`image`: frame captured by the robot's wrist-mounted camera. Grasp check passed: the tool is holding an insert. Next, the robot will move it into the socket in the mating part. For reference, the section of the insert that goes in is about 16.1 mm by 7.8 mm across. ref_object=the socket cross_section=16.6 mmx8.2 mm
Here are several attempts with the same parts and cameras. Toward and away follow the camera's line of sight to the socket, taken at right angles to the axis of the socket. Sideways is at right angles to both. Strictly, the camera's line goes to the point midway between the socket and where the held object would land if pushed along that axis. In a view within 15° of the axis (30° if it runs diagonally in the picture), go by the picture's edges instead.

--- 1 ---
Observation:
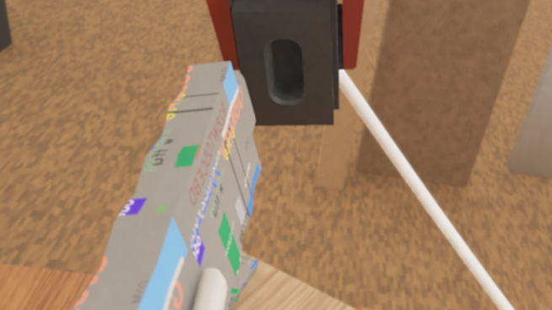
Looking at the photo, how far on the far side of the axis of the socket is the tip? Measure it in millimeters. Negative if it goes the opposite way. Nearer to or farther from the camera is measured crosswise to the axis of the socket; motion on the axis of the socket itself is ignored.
+5.0
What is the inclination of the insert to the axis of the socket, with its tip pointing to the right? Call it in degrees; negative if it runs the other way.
+2.0
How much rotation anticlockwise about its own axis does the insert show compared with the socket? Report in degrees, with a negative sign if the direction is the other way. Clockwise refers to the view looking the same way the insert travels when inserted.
+7.1
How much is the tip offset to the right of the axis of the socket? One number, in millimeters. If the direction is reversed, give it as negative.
-10.7
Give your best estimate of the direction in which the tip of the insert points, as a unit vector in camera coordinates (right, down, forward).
[0.00, -0.66, 0.75]

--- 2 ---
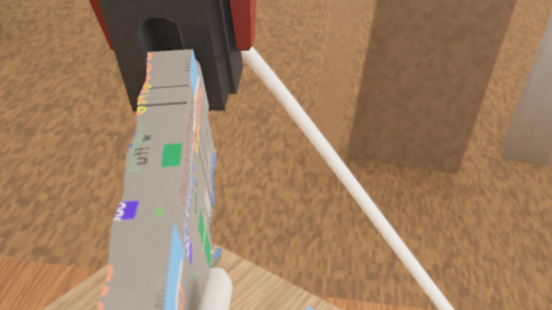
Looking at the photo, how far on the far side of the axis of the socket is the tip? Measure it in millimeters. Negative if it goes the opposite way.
+2.3
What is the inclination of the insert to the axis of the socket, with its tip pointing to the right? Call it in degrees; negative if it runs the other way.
-7.1
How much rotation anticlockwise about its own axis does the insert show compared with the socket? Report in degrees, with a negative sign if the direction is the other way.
0.0
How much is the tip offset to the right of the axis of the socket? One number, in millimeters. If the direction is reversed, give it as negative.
+7.0
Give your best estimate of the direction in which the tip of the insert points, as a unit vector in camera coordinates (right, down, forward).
[-0.14, -0.71, 0.69]

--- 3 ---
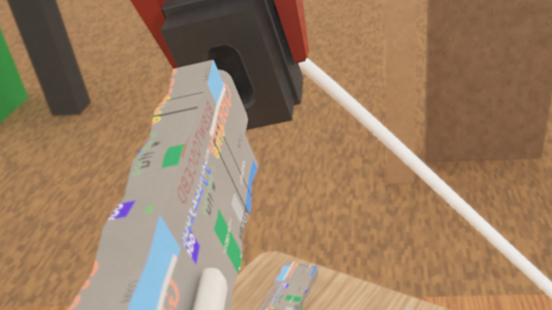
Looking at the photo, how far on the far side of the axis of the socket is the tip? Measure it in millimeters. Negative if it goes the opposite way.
0.0
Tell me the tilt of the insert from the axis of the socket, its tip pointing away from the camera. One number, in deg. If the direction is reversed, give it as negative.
-0.1
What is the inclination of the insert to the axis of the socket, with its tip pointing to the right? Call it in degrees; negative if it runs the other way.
+0.1
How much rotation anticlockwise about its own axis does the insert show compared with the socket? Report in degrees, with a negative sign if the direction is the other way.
0.0
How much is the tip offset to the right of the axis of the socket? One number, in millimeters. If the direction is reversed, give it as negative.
0.0
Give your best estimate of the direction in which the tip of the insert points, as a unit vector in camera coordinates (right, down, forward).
[-0.03, -0.66, 0.75]

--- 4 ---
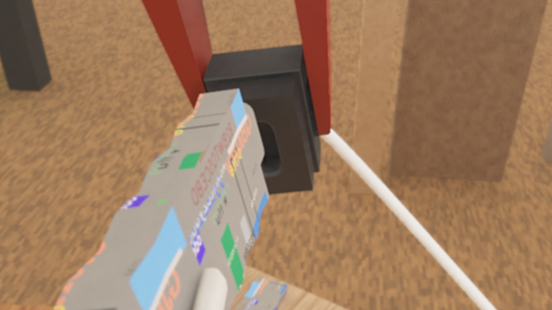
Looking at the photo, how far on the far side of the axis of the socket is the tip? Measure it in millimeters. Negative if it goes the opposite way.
-9.6
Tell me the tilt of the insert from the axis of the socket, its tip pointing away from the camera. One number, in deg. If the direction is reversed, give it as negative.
+7.7
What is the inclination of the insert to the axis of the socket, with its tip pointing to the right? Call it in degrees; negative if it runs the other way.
+5.5
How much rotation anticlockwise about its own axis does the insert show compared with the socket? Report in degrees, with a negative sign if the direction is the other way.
+3.0
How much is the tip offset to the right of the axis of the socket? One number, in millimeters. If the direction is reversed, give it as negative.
-5.2
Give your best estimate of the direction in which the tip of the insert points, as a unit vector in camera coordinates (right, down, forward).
[0.03, -0.54, 0.84]

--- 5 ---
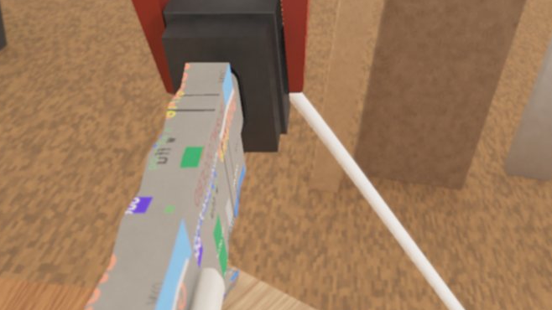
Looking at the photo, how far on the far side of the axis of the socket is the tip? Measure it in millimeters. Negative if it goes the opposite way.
0.0
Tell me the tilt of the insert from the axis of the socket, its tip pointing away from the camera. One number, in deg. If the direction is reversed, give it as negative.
0.0
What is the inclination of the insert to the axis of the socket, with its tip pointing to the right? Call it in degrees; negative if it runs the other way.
0.0
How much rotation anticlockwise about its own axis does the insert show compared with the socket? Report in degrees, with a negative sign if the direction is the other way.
0.0
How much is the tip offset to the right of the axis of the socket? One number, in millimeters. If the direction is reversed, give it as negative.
0.0
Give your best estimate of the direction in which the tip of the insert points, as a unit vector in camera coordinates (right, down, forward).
[-0.03, -0.66, 0.75]

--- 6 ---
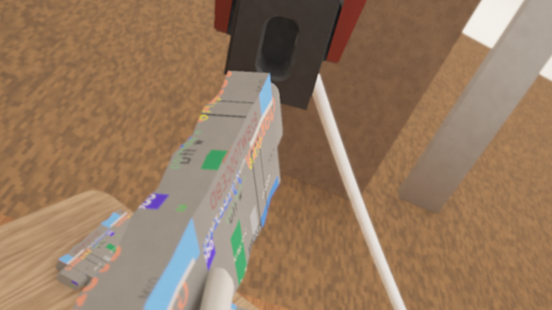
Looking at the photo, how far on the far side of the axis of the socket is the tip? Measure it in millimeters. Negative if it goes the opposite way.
+6.8
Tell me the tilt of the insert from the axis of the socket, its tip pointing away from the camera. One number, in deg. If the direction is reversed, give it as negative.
+0.7
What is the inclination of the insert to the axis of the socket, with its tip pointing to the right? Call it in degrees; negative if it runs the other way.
+8.6
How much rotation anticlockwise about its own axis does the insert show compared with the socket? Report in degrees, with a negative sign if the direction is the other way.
+17.4
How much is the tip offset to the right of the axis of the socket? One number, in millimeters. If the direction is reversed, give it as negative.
-0.5
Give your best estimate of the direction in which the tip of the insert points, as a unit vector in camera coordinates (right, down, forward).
[0.11, -0.62, 0.77]

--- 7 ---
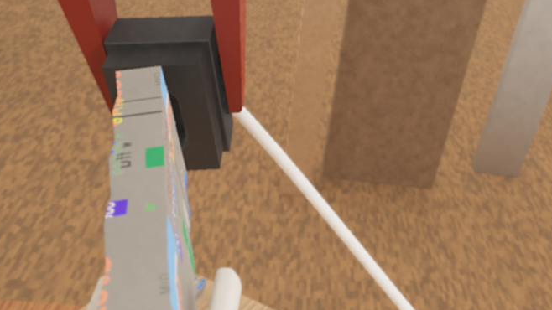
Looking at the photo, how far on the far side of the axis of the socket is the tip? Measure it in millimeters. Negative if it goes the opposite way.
-7.9
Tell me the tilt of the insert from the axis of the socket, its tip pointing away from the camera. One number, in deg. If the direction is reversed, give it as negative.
+5.2
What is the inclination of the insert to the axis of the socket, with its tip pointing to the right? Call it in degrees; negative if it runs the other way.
-9.3
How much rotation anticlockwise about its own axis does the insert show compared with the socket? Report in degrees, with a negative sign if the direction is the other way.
0.0
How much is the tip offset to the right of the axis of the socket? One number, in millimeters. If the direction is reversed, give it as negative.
-3.6
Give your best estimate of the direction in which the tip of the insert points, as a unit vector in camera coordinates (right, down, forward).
[-0.27, -0.63, 0.73]

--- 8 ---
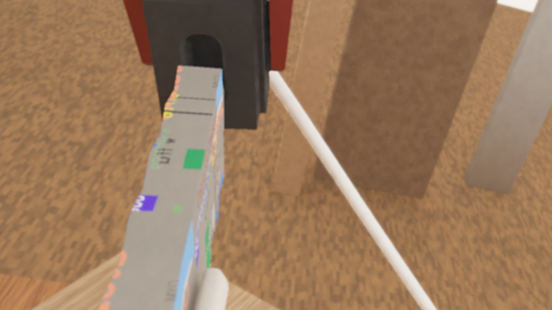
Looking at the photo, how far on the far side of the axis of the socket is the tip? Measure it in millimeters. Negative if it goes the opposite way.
+8.2
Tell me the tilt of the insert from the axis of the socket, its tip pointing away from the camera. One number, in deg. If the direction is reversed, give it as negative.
+1.4
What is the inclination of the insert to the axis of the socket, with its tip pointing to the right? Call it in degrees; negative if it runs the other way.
-1.5
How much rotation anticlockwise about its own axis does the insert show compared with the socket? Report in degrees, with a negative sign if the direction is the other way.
-3.1
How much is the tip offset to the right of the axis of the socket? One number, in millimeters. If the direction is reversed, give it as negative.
+2.7
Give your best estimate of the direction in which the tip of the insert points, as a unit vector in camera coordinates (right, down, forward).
[-0.09, -0.64, 0.76]
